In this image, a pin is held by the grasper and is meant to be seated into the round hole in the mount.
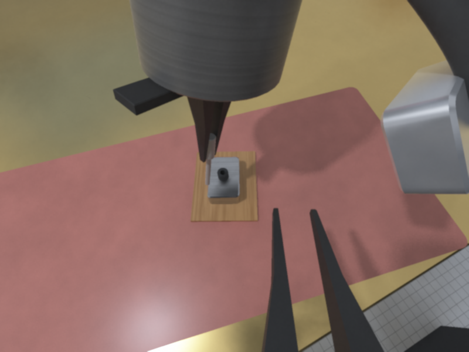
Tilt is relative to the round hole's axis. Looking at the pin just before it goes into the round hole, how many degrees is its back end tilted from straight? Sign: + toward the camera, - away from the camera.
-10°

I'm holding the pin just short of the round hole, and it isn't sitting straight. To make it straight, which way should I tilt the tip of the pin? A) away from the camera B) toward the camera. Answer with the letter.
A

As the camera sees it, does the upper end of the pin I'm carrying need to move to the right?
No

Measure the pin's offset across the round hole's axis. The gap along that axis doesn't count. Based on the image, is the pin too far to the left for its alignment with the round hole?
Yes

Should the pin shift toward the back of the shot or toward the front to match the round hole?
Toward the back
